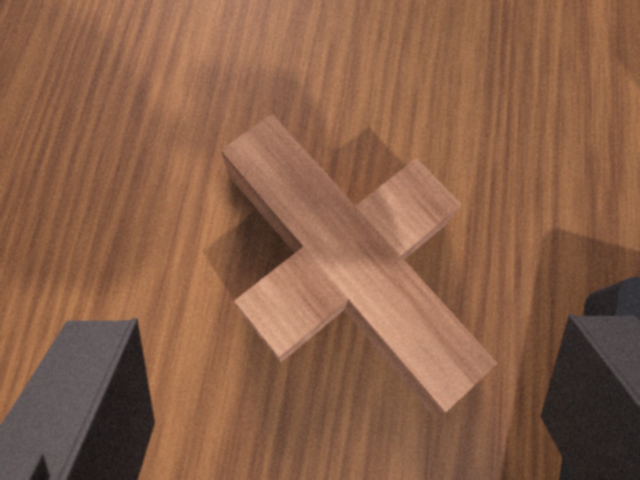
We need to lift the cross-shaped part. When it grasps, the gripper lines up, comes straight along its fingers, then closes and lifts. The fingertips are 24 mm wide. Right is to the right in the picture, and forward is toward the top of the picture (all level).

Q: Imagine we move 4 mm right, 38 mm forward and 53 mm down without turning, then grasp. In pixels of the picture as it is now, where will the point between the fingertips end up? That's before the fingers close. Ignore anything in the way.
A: (346, 249)

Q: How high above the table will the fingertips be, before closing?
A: 13 mm

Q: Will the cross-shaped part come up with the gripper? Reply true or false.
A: false

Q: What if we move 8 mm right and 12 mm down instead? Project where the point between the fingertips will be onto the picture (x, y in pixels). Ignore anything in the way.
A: (387, 374)

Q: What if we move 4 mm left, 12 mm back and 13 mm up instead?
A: (334, 449)
